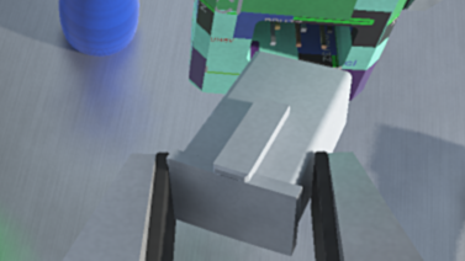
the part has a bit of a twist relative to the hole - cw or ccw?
ccw

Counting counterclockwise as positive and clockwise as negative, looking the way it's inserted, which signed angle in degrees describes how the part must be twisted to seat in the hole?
-10°

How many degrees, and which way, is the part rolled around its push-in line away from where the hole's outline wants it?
10° counterclockwise.

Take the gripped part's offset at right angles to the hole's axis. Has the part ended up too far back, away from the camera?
Yes

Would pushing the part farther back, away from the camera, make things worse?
Yes

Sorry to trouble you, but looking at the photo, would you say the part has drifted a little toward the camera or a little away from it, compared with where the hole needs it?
away

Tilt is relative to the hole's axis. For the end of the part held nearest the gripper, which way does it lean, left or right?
left

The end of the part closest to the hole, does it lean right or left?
It leans right.

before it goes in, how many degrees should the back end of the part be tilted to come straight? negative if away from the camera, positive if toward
-23°

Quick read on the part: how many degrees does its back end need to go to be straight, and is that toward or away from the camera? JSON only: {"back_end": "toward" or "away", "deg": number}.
{"back_end": "away", "deg": 23}

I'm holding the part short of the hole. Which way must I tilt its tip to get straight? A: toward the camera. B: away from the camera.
A

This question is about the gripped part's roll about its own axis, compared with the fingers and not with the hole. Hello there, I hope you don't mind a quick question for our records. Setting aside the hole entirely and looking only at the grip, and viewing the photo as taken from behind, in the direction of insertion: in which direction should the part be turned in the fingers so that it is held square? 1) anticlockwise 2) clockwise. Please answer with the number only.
1

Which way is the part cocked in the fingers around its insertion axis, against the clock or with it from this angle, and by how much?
With the clock, 2°

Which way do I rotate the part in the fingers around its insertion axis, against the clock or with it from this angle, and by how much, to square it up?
Against the clock, 2°
